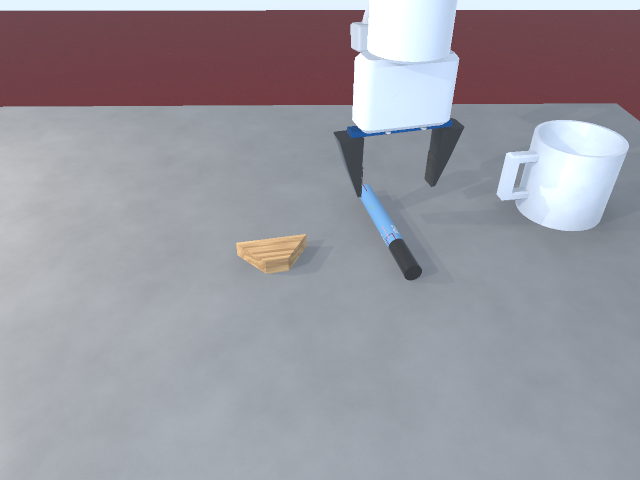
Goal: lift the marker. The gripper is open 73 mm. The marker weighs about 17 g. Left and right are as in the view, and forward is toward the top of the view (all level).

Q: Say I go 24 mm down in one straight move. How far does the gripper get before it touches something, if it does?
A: All the way
